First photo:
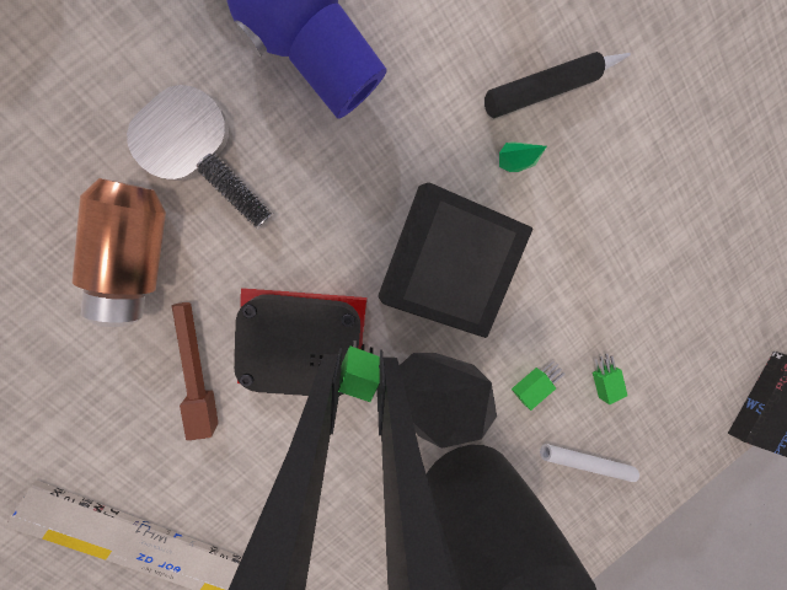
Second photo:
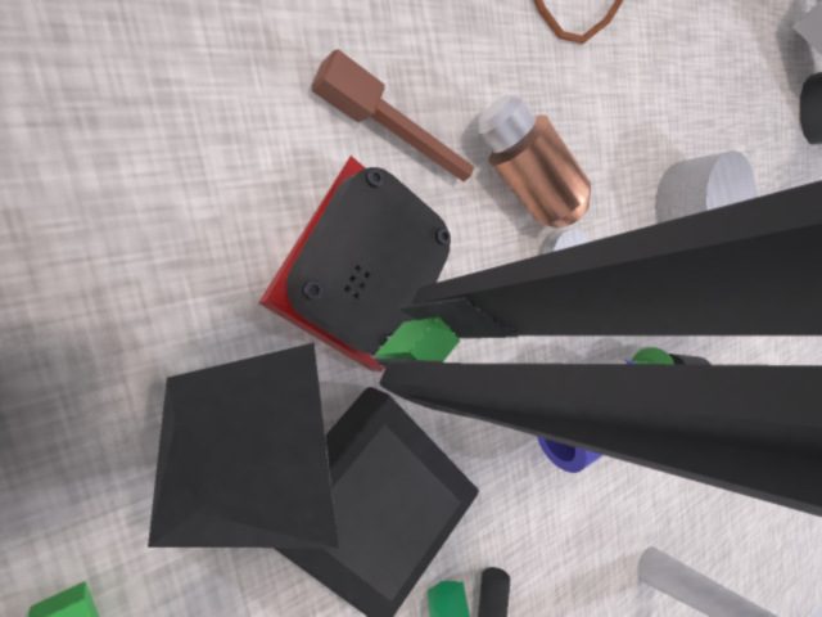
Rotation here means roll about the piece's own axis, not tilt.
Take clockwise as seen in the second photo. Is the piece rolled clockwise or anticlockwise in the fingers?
clockwise
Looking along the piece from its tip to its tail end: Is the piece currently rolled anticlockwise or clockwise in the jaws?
anticlockwise
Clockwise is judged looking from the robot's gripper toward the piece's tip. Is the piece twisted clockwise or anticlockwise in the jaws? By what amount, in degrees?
19° clockwise
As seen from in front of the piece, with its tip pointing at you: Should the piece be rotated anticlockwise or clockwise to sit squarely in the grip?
clockwise
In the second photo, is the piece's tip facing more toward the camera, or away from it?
away
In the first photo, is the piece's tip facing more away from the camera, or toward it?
away
